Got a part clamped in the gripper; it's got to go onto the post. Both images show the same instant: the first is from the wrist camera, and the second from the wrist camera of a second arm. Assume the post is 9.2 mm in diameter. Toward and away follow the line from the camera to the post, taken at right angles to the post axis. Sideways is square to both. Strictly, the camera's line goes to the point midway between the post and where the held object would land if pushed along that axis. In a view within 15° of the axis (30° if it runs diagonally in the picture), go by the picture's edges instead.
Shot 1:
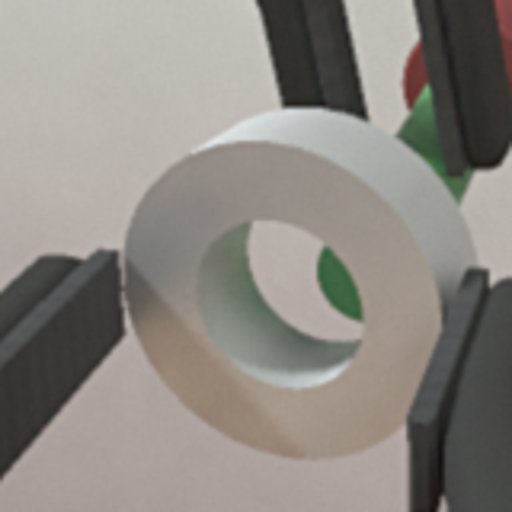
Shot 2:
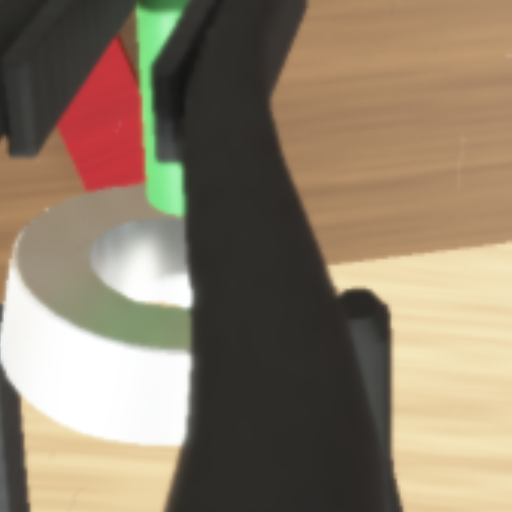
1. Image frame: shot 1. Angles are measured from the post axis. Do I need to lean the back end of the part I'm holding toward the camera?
Yes.
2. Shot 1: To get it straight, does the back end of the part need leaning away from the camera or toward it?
Toward the camera
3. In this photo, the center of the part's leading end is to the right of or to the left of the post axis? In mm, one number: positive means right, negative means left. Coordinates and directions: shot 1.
-3.6
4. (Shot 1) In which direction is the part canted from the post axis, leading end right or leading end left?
Right
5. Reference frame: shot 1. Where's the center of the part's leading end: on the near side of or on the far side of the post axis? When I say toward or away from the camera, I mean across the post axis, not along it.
Near side
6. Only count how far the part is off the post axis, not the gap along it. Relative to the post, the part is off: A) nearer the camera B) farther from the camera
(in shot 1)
A
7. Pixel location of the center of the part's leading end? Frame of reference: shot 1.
[326, 263]
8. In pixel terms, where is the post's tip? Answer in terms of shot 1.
[369, 274]
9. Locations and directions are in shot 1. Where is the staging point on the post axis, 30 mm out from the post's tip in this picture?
[278, 441]
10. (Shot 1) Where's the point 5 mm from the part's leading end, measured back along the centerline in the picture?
[300, 287]
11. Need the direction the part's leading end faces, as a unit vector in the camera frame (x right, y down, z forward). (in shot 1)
[0.24, -0.34, 0.91]
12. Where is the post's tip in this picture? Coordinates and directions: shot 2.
[201, 190]
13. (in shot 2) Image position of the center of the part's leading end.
[172, 260]
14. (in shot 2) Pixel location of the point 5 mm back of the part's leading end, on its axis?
[163, 309]
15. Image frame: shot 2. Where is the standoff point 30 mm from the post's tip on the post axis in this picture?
[214, 477]
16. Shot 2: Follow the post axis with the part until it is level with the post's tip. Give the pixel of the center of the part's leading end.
[169, 207]
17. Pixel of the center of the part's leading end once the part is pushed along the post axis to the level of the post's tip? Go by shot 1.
[340, 241]
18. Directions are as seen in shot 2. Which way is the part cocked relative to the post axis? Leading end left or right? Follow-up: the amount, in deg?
Right, 11°
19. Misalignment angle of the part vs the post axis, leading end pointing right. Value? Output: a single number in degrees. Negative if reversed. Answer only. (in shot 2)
11
